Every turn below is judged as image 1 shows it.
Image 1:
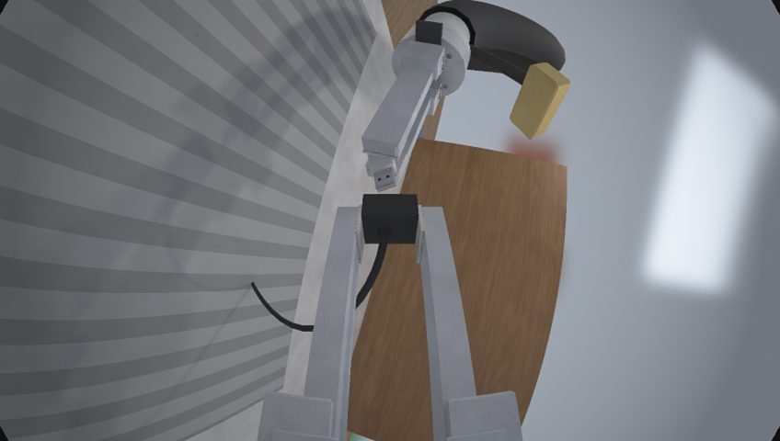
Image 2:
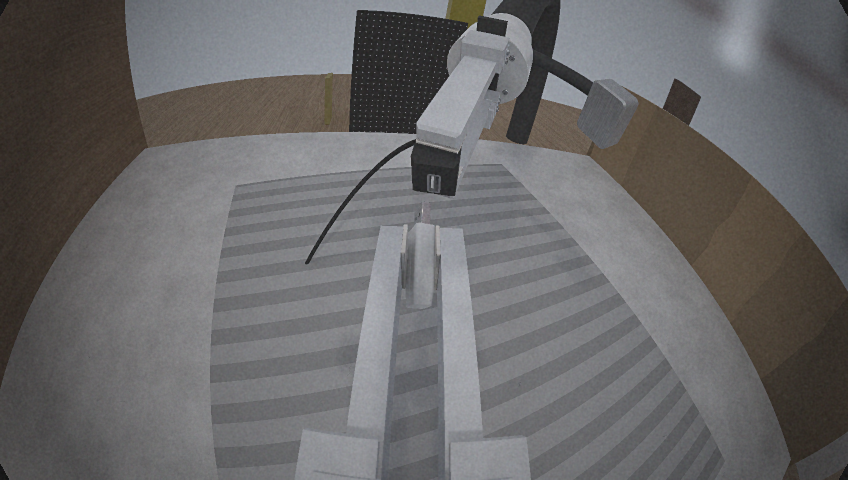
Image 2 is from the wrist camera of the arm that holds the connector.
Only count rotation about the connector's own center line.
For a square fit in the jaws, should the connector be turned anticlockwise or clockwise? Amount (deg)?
19 degrees clockwise
